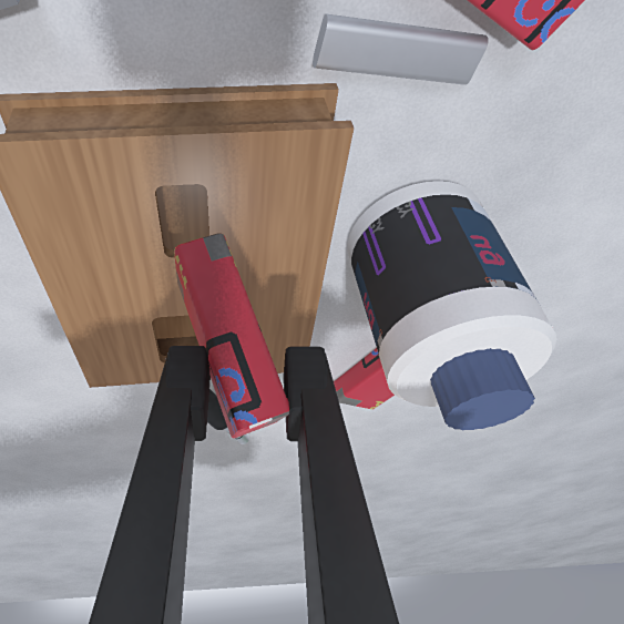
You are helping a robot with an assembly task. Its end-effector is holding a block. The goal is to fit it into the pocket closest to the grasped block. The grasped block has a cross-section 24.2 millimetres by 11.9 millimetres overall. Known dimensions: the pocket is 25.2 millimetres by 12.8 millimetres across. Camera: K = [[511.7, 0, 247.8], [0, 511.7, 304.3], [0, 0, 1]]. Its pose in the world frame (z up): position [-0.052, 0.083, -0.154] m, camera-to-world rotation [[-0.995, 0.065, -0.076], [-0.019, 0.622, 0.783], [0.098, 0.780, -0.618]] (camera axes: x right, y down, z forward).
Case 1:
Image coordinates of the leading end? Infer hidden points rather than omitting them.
(198, 259)
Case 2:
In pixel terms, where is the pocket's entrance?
(184, 223)
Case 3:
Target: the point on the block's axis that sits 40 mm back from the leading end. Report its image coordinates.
(256, 417)
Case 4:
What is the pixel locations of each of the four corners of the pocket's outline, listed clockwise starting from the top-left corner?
(153, 186), (206, 183), (210, 255), (165, 258)
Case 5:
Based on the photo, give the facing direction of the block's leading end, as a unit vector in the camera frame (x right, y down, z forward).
[-0.35, -0.90, 0.26]
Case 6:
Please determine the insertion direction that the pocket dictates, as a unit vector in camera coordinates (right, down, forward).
[-0.10, -0.78, 0.62]
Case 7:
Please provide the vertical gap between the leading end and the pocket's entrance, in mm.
15.0 mm
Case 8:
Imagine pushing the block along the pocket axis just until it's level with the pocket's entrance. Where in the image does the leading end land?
(196, 217)
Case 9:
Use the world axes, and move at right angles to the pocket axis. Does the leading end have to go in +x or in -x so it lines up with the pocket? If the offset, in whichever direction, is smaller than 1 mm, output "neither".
+x
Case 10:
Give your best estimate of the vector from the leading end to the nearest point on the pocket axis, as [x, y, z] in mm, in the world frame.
[3.3, 1.8, 0.0]
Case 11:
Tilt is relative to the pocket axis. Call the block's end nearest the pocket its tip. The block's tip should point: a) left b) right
b
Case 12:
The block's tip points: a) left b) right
a
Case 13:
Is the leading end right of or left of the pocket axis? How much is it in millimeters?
Right, 3.2 mm
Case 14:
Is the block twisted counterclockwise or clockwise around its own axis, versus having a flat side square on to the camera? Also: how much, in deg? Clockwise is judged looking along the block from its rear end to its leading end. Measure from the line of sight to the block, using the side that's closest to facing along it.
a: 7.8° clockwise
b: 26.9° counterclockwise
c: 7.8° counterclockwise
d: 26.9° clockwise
a
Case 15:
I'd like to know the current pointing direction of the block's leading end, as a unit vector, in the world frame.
[0.27, -0.35, -0.90]
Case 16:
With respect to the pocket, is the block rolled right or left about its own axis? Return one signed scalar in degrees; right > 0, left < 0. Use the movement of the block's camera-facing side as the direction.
-0.5
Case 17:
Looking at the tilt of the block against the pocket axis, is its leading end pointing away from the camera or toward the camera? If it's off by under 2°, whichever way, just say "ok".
Toward
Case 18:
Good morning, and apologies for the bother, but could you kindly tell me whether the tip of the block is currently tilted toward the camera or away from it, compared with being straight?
Toward
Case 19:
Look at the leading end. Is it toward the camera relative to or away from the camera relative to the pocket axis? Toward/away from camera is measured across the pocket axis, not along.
Toward
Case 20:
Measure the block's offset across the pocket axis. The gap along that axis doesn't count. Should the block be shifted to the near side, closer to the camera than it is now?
No
